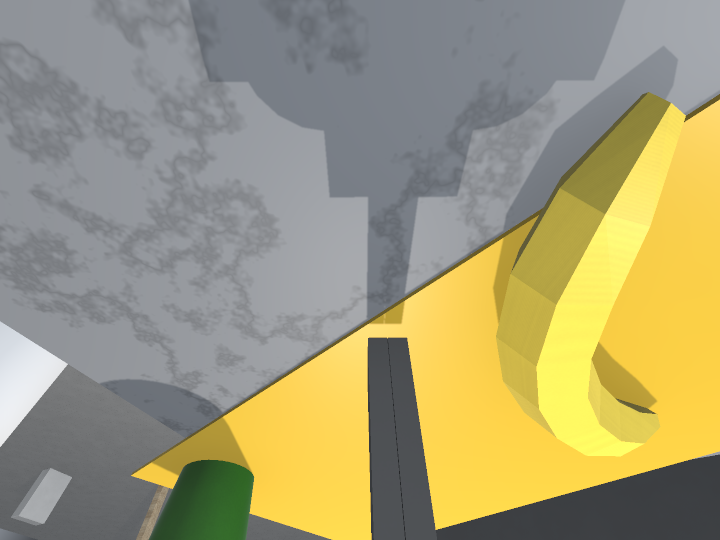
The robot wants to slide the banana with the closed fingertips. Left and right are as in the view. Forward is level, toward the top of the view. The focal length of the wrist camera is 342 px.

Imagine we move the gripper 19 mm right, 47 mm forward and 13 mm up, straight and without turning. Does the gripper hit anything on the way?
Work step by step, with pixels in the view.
Path of the gripper's tip: (386, 355) to (467, 281)
Height above the table: 16 mm to 28 mm
Nothing is in the way.
Answer: No.

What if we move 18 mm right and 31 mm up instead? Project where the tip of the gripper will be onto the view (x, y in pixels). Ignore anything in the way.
(450, 434)

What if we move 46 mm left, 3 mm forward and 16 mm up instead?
(255, 389)
